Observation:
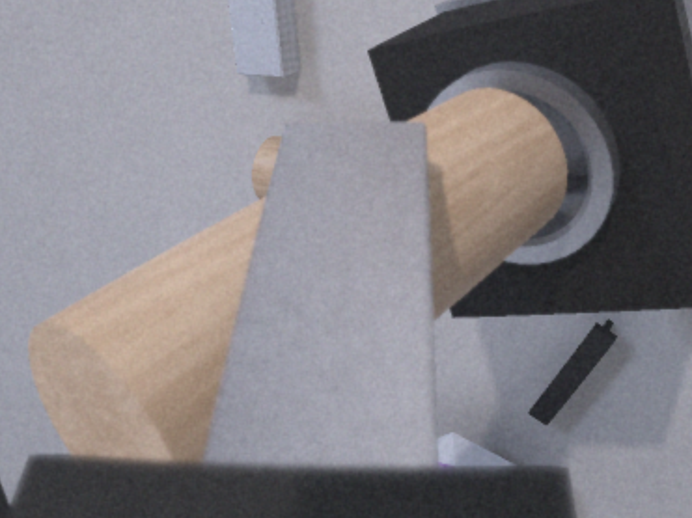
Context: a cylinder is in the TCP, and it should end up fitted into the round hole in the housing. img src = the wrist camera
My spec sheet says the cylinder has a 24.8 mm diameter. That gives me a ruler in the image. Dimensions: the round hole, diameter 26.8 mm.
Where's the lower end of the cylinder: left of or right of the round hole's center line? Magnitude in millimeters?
0.3 mm right
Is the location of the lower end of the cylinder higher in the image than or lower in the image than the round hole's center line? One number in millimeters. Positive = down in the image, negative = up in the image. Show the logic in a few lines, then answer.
Tip at (496, 163), round hole at (510, 171)
Gap along the axis ≈ 8.4 mm
Pushed straight in, it lands at (514, 145)
Its miss has a component of 26.3 px up in the image
Scale that way ≈ 5.43 px/mm
Offset = 26.3 / 5.43 = 4.8 mm
Answer: -4.8
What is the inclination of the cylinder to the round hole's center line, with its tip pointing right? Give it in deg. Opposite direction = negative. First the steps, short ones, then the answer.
Tip at (496, 163)
50 mm back along its center line: (281, 310)
If it were straight, that would be at (335, 329)
The difference has a component of 59.3 px left
At about 7.84 px/mm, that's 59.3 / 7.84 = 7.6 mm
Its tail end leans asin(7.6 / 50) = 9° that way, so its tip points right
Answer: 9
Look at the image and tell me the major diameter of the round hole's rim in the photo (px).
157
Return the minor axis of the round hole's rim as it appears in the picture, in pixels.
135
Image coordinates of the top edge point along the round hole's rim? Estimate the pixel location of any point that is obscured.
(515, 96)
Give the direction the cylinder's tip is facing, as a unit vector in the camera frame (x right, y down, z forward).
[0.57, -0.42, 0.70]
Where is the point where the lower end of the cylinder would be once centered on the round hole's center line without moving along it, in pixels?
(493, 190)
